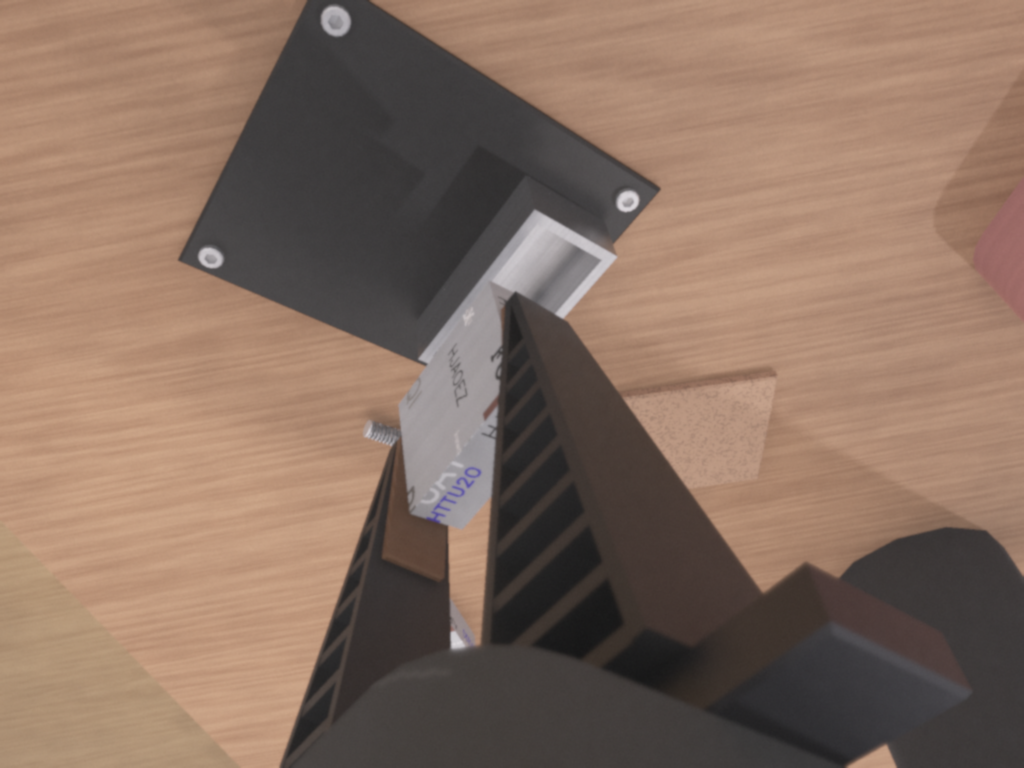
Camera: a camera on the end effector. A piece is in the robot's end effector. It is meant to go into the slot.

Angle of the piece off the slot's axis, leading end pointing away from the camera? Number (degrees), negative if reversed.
3

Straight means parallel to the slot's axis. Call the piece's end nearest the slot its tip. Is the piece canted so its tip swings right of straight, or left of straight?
Left

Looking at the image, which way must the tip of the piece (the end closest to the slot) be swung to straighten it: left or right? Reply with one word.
right

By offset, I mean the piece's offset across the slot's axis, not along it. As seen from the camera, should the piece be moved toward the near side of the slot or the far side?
far

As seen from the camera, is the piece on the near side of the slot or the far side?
near

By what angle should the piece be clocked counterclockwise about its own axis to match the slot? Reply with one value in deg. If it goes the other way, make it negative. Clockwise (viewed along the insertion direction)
0

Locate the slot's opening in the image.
(514, 309)

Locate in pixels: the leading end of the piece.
(465, 355)

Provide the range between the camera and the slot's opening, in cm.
17.7 cm

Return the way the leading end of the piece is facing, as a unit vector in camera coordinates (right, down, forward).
[-0.17, -0.63, 0.76]

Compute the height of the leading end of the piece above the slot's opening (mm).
14.7 mm

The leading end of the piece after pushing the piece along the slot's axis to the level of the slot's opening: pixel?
(460, 310)

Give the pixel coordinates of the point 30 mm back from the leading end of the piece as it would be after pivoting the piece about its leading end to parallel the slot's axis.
(477, 467)
